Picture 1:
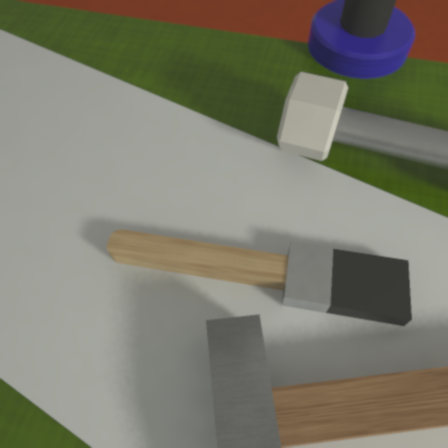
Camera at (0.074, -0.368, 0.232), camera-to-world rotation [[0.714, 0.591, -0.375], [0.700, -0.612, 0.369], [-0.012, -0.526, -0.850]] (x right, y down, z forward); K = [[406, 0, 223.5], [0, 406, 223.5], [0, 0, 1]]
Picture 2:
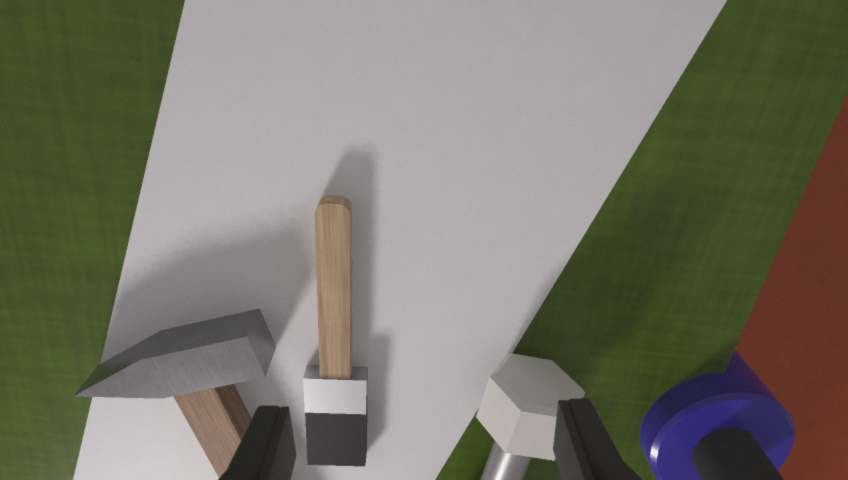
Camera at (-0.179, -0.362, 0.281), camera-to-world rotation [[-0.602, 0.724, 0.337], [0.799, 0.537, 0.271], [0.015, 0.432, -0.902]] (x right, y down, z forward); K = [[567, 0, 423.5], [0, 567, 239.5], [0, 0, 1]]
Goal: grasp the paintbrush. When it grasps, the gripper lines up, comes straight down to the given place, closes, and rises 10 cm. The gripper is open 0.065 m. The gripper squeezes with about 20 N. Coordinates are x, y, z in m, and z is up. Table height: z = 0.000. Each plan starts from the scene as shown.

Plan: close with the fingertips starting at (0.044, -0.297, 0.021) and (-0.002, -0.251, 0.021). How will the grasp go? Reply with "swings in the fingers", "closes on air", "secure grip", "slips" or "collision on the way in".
closes on air

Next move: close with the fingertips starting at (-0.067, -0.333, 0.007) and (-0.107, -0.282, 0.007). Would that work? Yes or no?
No

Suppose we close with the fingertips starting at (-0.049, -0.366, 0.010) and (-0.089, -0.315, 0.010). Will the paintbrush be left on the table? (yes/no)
yes
